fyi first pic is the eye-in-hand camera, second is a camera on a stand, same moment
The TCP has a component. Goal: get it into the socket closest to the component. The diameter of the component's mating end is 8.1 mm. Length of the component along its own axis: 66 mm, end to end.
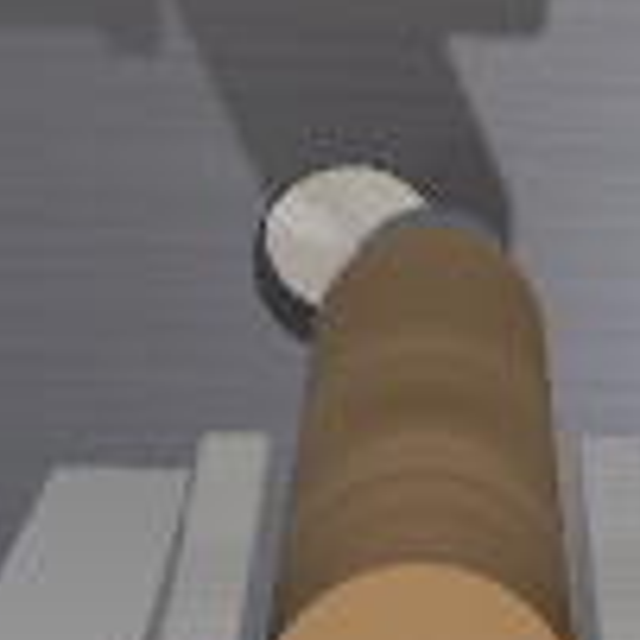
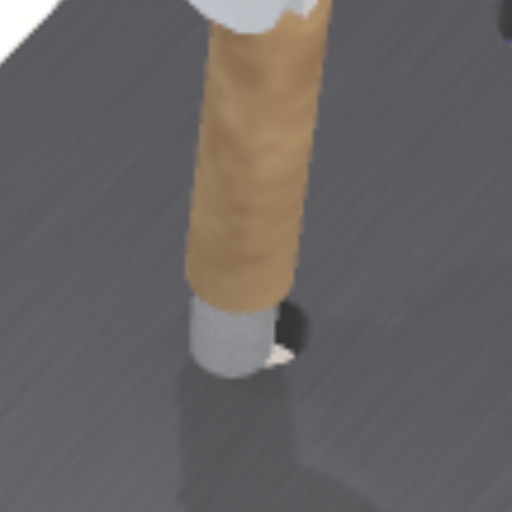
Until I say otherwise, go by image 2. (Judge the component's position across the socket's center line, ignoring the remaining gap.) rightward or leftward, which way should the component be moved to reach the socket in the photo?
rightward

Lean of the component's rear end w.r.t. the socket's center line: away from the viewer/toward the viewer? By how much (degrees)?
toward, 0.6°

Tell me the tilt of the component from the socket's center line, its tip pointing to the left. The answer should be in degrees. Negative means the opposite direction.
1.4

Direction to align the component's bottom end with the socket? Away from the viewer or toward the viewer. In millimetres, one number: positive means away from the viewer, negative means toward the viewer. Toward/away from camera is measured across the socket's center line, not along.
2.7

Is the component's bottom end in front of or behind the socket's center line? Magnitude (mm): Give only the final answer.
in front, 2.7 mm
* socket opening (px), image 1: (351, 259)
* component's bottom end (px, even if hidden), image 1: (430, 290)
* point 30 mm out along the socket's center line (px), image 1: (333, 429)
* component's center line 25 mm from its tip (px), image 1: (426, 416)
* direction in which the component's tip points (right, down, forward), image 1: [-0.06, -0.07, 1.00]
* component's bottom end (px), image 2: (230, 345)
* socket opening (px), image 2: (263, 328)
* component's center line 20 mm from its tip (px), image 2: (247, 208)
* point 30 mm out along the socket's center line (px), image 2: (282, 115)
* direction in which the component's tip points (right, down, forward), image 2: [-0.07, 0.51, 0.86]
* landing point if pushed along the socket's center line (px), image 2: (230, 347)
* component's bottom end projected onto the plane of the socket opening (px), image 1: (430, 289)
